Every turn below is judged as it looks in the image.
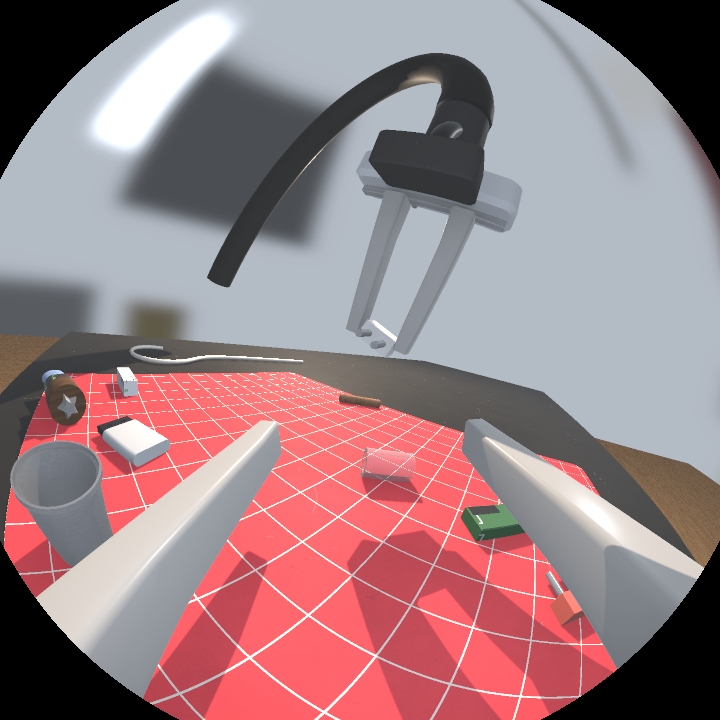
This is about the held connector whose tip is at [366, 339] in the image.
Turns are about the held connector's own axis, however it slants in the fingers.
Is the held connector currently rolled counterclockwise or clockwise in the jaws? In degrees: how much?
clockwise, 15 degrees
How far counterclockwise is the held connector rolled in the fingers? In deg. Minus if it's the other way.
-15
